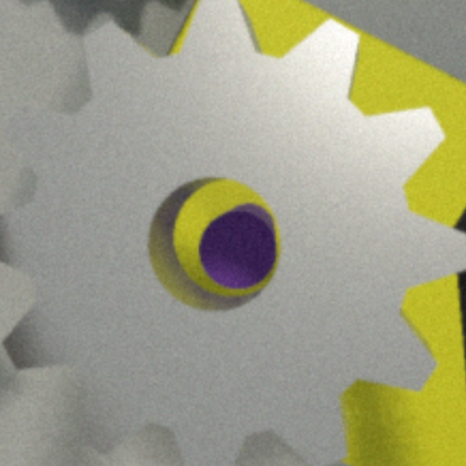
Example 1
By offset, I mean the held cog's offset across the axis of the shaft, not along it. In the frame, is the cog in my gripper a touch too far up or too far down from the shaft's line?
up

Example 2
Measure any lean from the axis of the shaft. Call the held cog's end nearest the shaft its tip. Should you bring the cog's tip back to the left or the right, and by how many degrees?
The left, 5.3°
